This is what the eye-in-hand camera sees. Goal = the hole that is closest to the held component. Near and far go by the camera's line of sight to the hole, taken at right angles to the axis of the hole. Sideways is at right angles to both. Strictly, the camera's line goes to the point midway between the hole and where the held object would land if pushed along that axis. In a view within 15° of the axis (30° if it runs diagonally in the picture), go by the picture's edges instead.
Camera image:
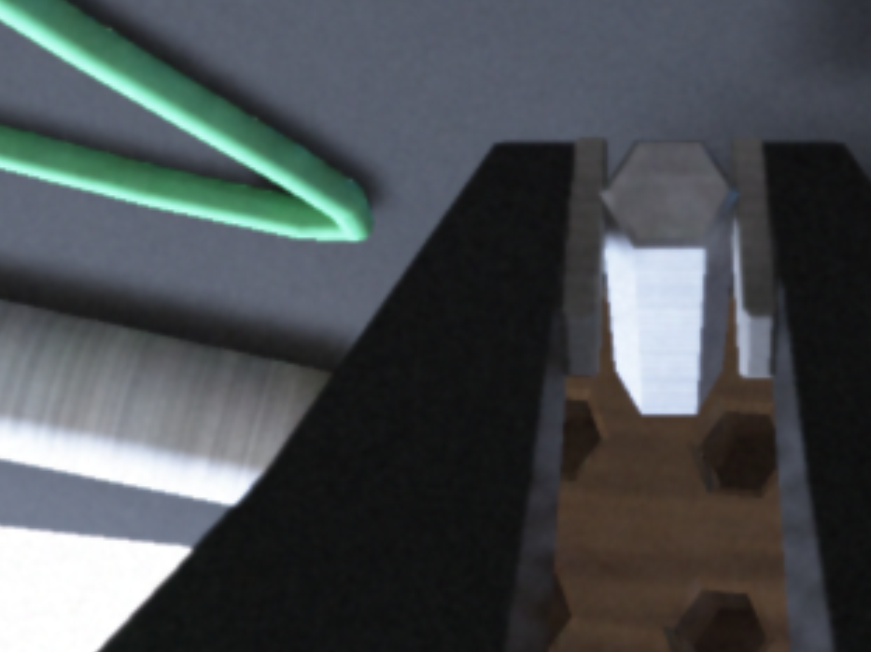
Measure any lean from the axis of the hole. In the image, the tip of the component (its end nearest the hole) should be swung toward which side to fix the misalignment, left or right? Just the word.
right

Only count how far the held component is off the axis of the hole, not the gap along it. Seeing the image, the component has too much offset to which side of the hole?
The left

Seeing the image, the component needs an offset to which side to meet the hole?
The right

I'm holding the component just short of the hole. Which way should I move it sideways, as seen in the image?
Right.

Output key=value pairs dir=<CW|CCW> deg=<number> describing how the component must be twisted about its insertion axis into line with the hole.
dir=CW deg=8

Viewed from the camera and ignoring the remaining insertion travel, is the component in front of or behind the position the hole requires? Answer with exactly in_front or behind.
in_front

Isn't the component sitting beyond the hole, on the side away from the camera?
No

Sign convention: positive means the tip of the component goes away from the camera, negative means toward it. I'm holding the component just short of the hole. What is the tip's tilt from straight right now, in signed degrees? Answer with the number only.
7

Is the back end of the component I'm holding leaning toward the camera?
Yes.
